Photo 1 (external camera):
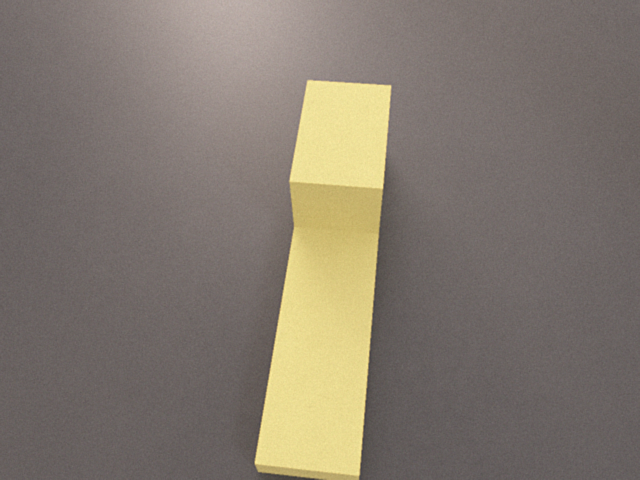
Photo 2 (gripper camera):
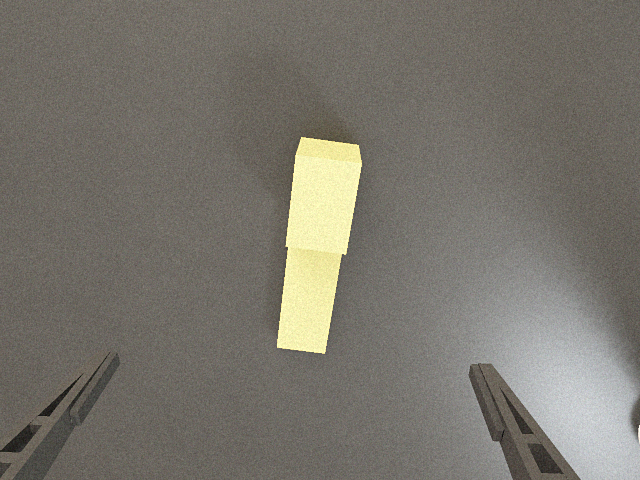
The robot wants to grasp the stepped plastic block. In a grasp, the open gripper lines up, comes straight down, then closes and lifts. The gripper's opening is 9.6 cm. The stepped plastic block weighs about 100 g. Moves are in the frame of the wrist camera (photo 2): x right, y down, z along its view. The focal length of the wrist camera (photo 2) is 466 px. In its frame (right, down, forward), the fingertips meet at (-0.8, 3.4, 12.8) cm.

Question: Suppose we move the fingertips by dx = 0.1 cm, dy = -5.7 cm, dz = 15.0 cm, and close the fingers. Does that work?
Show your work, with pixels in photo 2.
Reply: Open fingertips: (228, 199) and (389, 203)
Their height above the table: 1.7 cm
Way in: clear.
The fingers overlap it by 2.4 cm from their tips.
Width at the pads: 3.4 cm
Once gripped, the pads press on it about 5° from head-on.
Weight: about 100 g
Center of mass: (318, 228), 1.8 cm horizontally from the middle of where it's gripped
The pads can hold that.
Answer: Yes.

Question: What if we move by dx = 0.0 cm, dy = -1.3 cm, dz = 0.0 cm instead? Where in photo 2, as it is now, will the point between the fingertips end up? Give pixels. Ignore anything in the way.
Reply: (292, 317)

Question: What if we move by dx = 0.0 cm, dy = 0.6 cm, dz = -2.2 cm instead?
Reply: (287, 415)
